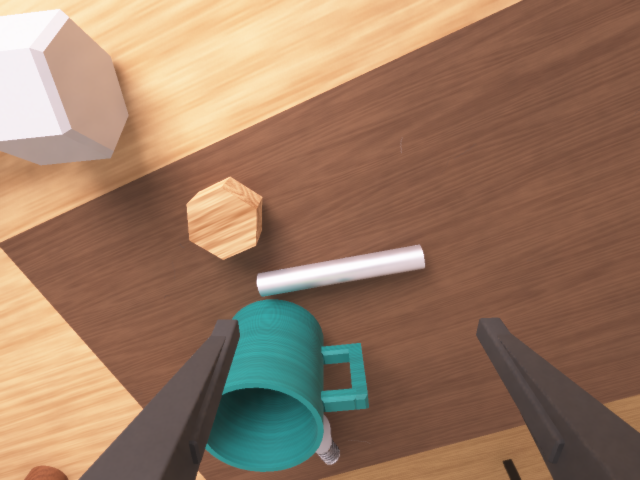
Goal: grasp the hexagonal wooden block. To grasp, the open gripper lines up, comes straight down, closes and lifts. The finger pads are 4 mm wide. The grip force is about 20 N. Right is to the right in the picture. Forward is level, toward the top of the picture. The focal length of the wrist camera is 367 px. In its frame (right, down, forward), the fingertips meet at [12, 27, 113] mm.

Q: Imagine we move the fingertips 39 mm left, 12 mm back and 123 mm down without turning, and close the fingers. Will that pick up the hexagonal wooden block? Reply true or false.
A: false

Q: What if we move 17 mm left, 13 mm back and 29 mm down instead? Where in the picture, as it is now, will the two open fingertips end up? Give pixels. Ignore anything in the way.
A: [213, 308] and [399, 307]

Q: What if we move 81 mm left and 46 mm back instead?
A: [27, 428] and [228, 427]
